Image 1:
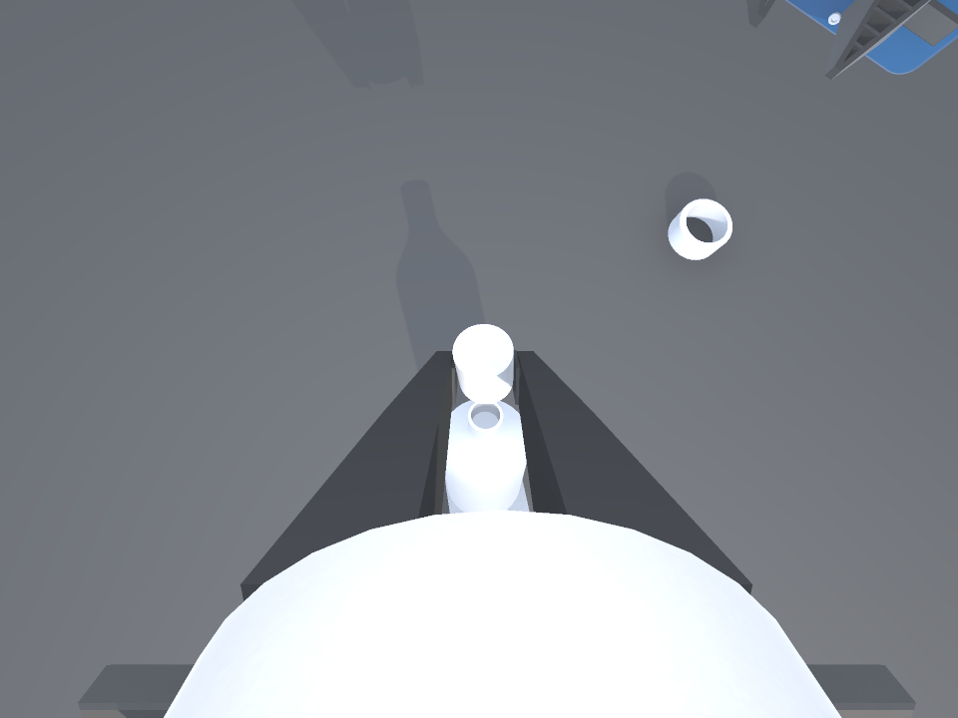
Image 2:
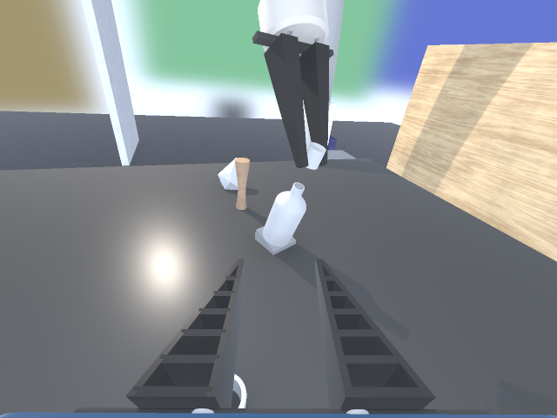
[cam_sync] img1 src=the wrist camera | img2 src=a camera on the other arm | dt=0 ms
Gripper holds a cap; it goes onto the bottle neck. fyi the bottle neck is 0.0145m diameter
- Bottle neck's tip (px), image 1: (485, 415)
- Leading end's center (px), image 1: (486, 378)
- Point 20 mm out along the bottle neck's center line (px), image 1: (486, 394)
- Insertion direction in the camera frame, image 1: [0.00, 0.48, 0.88]
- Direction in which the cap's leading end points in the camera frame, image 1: [0.06, 0.44, 0.90]
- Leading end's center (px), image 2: (309, 164)
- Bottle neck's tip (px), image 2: (299, 186)
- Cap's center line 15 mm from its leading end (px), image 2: (315, 152)
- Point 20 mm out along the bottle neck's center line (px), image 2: (305, 173)
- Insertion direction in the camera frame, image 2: [-0.29, 0.68, 0.68]
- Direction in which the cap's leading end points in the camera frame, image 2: [-0.32, 0.72, 0.62]
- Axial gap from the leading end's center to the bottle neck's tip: 32.3 mm
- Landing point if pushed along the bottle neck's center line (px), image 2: (299, 186)
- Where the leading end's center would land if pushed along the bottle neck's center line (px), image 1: (485, 414)
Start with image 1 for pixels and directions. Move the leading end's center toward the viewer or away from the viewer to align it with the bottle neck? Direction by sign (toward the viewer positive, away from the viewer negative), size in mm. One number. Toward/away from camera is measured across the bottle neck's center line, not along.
0.4
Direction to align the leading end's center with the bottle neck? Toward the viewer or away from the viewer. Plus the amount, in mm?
0.4 mm toward
